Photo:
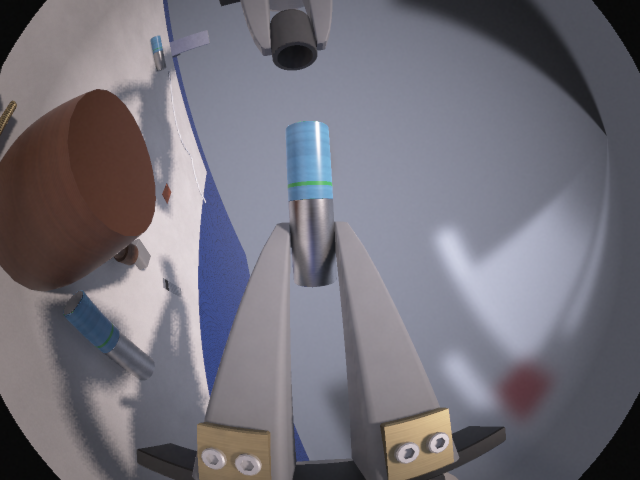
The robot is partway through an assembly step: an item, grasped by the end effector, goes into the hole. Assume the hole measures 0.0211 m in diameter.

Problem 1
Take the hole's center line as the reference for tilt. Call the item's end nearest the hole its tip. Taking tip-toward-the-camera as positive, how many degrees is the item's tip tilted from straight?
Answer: 4 degrees
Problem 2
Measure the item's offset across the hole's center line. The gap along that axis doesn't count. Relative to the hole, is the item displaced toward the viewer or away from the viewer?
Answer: Toward the viewer
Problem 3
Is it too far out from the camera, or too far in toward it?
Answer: Too far in toward the camera, 15 mm.
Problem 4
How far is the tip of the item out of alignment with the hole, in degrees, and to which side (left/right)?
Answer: 5 degrees, right
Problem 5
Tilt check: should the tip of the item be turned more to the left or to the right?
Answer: left
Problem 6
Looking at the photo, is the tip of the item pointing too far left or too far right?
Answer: It's pointing too far right.
